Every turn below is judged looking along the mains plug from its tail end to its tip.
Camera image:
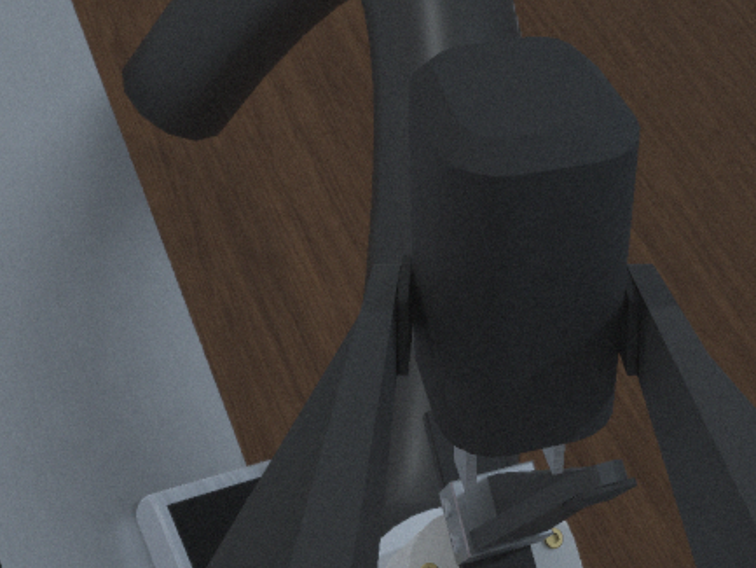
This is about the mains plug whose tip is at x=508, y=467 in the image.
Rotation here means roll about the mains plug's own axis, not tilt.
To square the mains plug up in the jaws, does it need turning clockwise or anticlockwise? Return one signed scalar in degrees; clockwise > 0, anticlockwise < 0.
15.1
